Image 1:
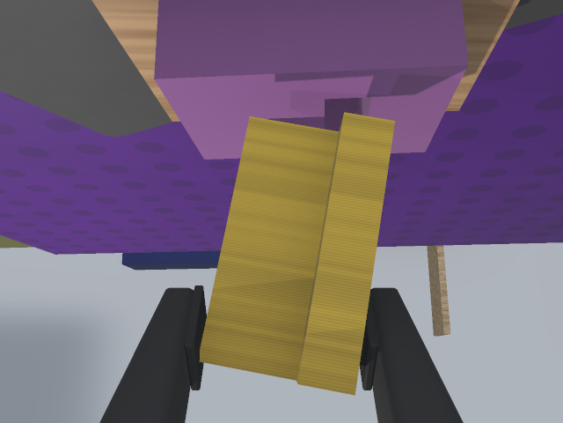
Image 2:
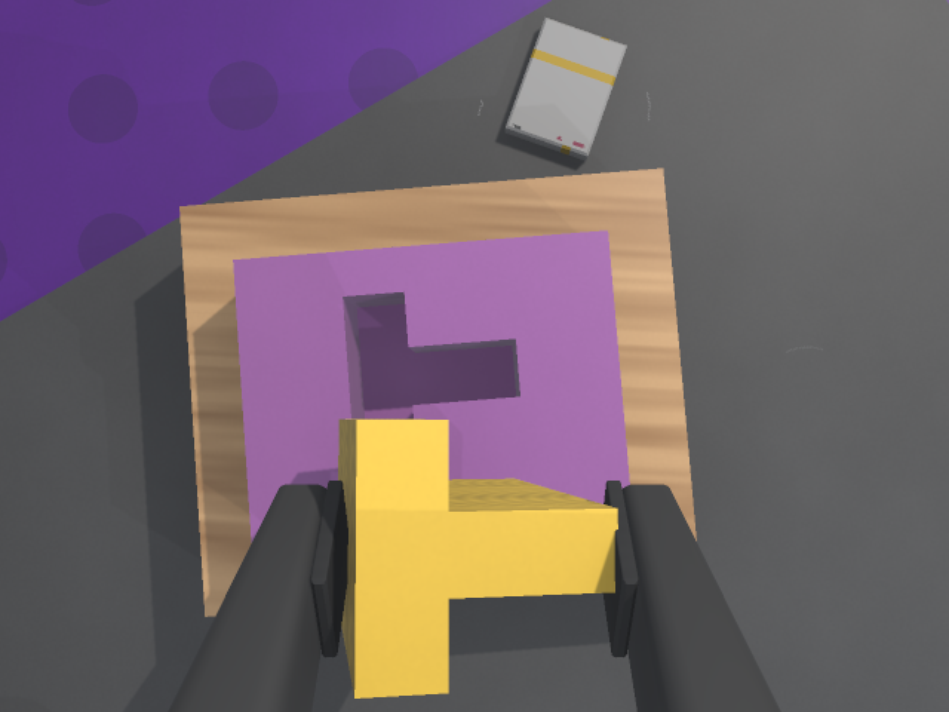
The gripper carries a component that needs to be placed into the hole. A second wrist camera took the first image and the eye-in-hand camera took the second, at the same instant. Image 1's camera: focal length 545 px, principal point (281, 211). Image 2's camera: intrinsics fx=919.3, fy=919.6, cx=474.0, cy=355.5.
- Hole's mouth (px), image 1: (309, 125)
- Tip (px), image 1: (315, 136)
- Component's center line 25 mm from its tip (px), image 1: (296, 240)
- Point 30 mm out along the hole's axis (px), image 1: (311, 230)
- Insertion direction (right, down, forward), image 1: [-0.01, -0.97, 0.25]
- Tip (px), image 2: (428, 508)
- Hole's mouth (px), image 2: (433, 374)
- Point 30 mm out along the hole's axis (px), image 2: (423, 368)
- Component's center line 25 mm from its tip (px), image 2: (450, 525)
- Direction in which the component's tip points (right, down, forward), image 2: [-0.18, 0.07, 0.98]
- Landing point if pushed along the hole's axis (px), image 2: (432, 500)
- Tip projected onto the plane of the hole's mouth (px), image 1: (314, 85)
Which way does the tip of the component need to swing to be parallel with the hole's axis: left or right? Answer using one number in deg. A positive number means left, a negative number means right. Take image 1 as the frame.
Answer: 11
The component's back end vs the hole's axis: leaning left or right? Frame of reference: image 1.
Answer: Left
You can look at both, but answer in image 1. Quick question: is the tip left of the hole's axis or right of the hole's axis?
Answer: Right
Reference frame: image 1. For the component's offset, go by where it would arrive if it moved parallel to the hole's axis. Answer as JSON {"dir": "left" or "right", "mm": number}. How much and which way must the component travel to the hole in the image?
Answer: {"dir": "left", "mm": 1.7}
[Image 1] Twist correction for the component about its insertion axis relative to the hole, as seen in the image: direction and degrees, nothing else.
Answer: counterclockwise 4°
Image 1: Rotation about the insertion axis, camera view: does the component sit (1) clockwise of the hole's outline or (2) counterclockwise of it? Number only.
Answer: 1
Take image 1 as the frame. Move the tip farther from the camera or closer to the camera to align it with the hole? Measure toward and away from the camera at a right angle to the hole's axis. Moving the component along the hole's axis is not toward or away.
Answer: Farther
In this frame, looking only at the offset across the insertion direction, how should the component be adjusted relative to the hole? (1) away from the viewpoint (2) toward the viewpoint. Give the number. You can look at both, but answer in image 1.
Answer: 1
